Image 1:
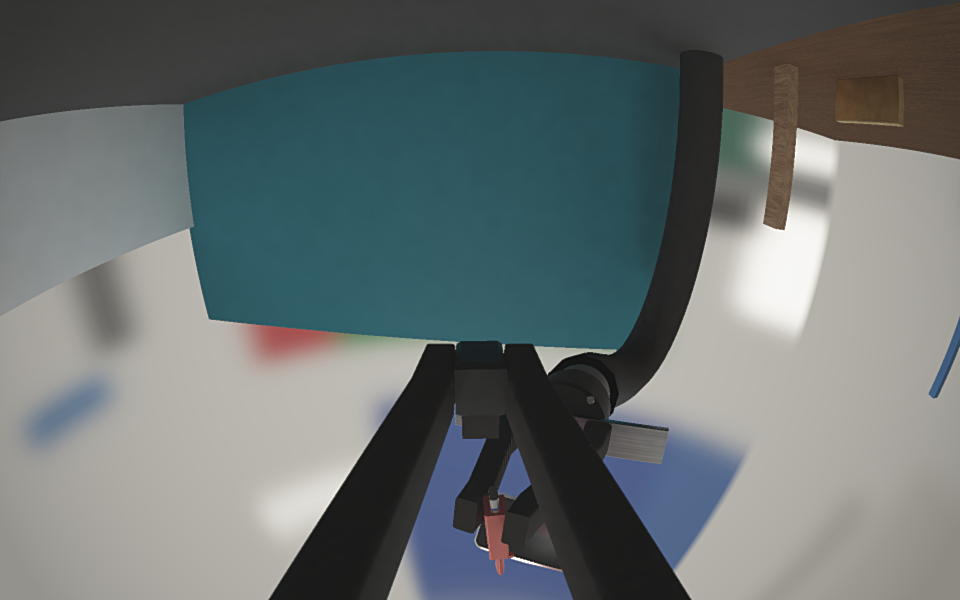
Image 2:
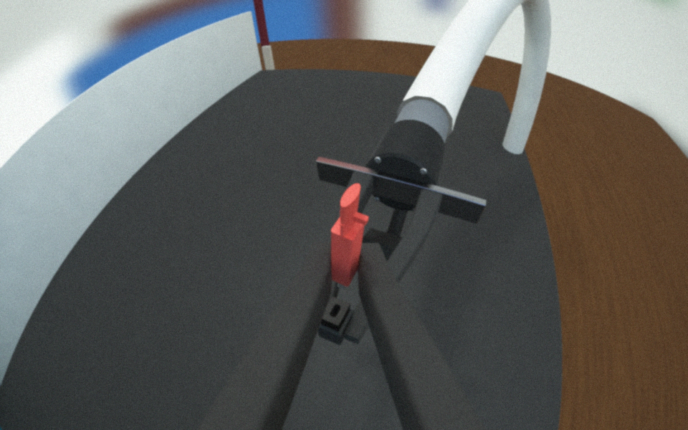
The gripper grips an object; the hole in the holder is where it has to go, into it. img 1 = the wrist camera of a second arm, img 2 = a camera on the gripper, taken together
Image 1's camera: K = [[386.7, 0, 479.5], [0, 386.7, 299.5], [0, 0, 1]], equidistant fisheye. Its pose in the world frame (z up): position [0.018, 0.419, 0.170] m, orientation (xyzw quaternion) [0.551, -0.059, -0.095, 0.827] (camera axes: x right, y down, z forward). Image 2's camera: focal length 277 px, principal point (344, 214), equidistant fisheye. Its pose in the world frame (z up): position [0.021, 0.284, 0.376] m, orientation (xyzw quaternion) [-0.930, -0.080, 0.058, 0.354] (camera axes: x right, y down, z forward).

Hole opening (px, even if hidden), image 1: (480, 424)
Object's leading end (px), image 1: (493, 493)
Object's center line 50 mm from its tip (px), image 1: (499, 564)
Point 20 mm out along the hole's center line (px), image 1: (480, 474)
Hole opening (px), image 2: (335, 310)
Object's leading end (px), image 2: (343, 281)
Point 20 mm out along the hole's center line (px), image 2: (334, 289)
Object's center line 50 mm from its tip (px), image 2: (350, 195)
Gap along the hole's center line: 28.2 mm
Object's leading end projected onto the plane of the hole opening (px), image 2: (343, 313)
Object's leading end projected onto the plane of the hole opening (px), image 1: (494, 425)
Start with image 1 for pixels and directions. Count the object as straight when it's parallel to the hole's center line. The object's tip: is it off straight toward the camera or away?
Toward, by 5°.
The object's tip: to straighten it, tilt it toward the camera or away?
Away, by 5°.
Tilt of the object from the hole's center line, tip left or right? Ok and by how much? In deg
Left, 4°
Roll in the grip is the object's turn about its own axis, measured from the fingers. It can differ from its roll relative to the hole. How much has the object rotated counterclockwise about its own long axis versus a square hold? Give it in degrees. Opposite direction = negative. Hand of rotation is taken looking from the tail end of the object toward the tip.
-26
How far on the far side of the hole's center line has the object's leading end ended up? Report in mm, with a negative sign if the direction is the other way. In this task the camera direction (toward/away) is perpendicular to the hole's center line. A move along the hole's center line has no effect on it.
-0.3
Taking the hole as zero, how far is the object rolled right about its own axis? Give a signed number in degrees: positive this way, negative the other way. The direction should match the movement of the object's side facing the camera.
+1
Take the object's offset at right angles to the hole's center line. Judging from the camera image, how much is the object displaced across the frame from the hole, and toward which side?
4.3 mm toward the right
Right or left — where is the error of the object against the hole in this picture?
Right
